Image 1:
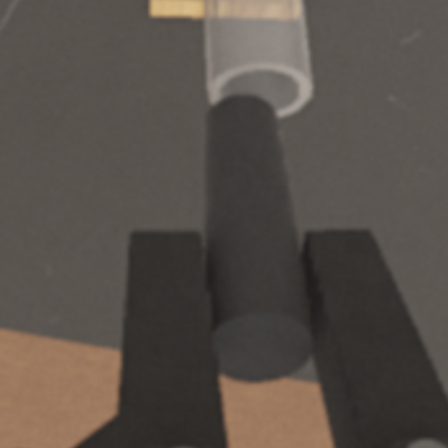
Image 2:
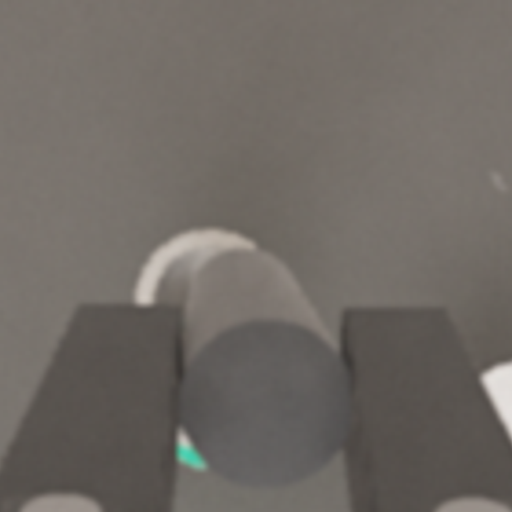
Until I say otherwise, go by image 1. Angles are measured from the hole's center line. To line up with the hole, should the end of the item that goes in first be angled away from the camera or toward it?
toward

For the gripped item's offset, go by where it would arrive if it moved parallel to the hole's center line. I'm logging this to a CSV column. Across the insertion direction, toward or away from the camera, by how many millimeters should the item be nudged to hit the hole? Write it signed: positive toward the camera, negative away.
-1.2

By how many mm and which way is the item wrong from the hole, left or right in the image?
3.2 mm left

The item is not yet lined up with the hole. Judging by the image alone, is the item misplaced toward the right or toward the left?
Toward the left

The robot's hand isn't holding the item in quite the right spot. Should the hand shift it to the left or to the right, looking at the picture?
It should shift it to the right.
